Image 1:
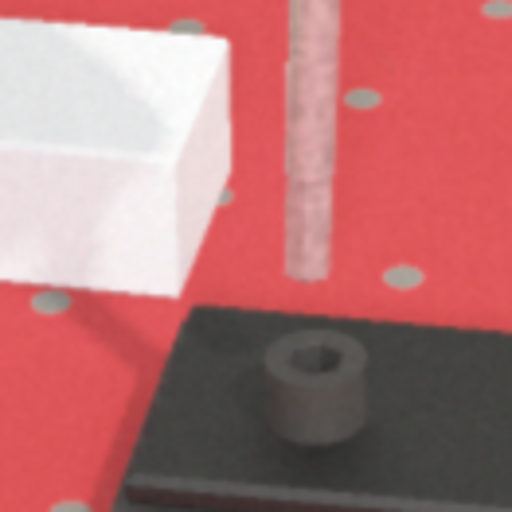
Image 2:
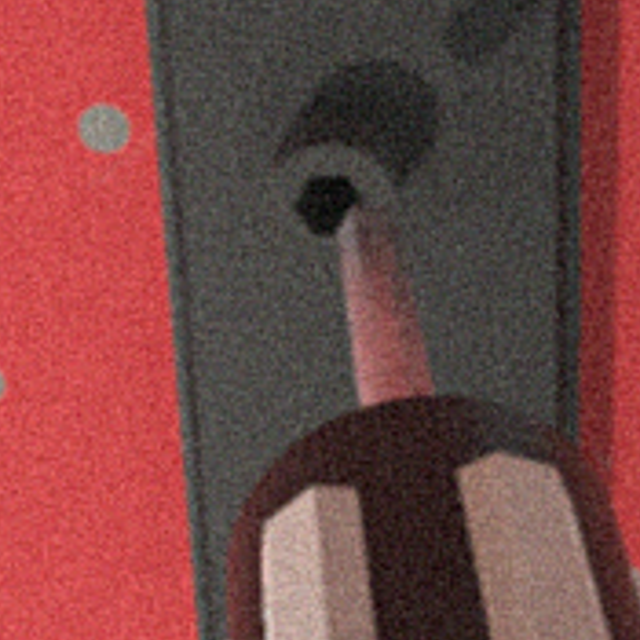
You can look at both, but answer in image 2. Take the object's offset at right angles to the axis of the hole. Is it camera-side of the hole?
Yes.
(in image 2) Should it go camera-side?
No.
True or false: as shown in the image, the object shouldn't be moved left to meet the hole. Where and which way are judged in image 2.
False
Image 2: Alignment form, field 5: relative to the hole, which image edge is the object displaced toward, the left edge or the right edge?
Right edge
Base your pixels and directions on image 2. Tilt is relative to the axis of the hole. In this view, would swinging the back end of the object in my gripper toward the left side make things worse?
No
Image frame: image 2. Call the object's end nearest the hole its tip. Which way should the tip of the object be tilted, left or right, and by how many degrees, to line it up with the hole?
Right, 6 degrees
